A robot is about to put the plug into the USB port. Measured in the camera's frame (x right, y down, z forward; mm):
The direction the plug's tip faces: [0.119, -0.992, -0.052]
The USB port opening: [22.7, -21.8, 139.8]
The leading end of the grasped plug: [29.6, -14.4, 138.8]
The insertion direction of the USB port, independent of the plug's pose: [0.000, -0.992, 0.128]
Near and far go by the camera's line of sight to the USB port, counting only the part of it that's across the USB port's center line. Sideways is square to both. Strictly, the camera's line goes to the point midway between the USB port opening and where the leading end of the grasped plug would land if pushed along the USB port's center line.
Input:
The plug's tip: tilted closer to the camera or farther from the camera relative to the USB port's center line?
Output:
closer

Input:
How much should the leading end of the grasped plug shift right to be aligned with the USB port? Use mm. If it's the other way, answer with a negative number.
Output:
-6.8

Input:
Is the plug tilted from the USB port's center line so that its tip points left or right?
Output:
right
